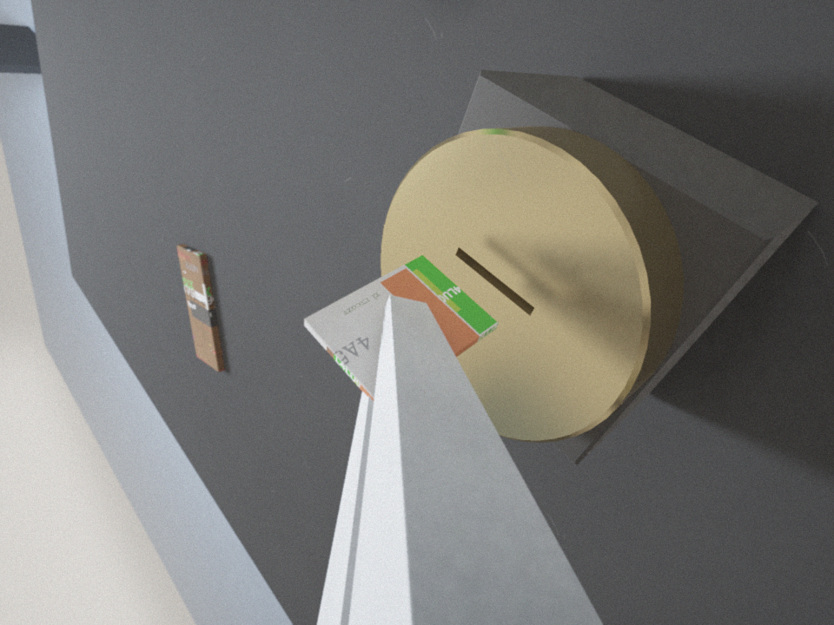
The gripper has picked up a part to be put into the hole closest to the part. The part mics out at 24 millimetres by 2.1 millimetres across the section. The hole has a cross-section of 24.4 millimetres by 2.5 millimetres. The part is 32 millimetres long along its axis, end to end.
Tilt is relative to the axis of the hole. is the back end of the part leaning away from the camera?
yes
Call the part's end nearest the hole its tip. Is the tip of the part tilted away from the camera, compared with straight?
No
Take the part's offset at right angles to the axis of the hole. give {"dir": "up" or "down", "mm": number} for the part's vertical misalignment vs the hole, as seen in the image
{"dir": "up", "mm": 0.7}
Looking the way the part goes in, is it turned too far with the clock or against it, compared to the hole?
With it
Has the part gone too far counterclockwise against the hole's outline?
No
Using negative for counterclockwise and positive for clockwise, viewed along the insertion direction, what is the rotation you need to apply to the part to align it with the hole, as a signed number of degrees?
-2°
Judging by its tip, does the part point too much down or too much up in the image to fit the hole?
up
